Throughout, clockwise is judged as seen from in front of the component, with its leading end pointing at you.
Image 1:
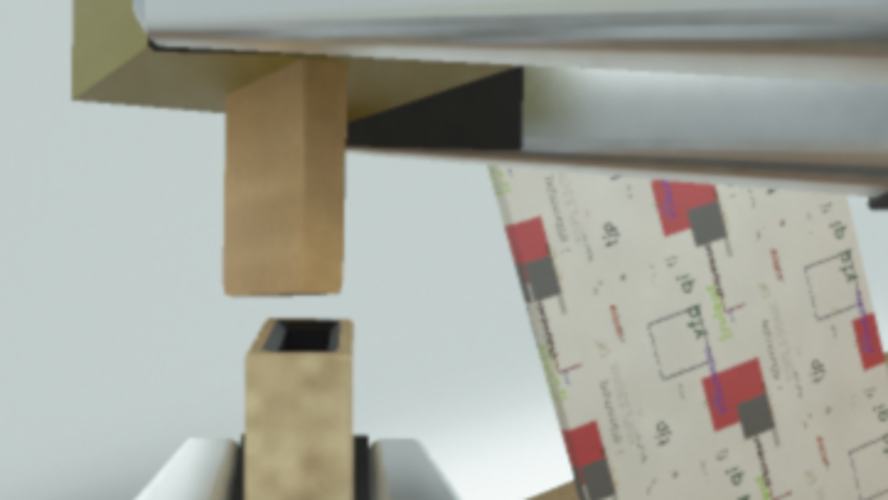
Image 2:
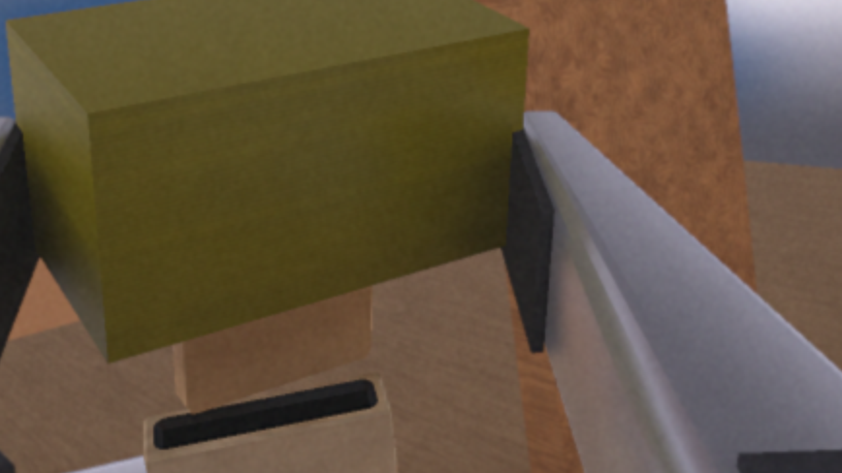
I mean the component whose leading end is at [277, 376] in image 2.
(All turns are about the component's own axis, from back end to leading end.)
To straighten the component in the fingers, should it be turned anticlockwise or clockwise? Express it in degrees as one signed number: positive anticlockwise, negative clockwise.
27
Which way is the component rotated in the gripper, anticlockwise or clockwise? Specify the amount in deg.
clockwise, 27°
